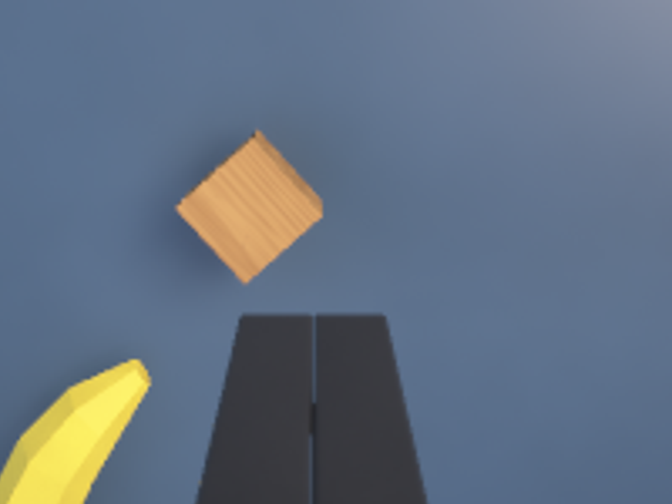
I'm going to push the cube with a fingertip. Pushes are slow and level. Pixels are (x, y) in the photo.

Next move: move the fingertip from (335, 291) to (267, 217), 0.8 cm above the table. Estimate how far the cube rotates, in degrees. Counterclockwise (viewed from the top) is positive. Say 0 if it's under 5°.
0
